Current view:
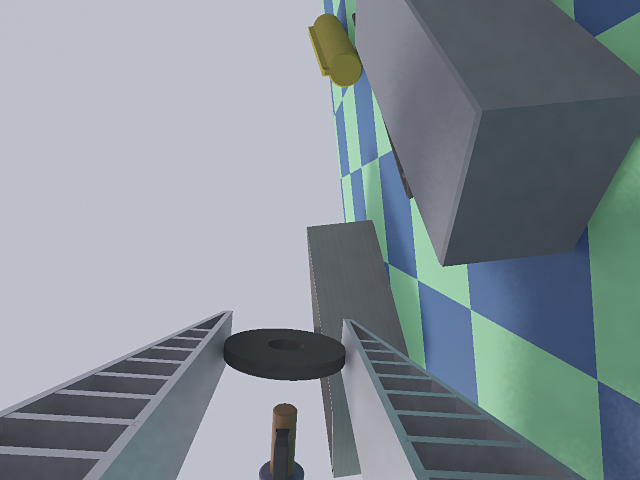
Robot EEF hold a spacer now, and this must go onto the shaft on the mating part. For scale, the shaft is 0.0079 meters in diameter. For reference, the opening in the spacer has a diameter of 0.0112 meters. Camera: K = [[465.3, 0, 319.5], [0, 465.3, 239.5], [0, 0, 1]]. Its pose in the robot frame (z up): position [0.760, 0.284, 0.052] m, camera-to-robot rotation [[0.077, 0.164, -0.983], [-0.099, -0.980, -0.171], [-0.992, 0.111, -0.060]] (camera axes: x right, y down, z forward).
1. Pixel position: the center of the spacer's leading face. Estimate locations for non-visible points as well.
[284, 358]
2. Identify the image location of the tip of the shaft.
[285, 408]
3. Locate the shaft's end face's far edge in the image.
[285, 403]
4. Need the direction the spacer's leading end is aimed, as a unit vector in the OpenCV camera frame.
[-0.08, 0.99, 0.07]
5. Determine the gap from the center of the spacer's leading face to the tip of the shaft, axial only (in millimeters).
18
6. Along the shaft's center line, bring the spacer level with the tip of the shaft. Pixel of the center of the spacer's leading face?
[281, 410]
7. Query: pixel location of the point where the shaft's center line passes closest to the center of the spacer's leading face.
[288, 356]
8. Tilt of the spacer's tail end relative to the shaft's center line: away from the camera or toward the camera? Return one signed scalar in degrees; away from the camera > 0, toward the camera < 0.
5.1
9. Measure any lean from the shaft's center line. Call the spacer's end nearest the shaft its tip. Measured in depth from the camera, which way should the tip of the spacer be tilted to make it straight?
Away from the camera
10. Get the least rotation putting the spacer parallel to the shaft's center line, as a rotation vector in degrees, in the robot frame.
[1, -1, -5]
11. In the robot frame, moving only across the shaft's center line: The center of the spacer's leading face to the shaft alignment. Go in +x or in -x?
-x
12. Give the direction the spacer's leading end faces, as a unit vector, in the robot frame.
[0.09, -0.98, 0.18]
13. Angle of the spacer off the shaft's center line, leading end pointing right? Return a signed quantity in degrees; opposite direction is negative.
-1.3
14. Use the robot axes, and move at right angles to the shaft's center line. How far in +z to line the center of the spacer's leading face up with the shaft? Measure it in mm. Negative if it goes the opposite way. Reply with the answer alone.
-1
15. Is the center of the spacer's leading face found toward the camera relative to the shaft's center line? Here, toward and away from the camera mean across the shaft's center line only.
Yes
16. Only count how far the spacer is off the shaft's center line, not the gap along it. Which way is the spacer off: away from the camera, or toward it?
toward
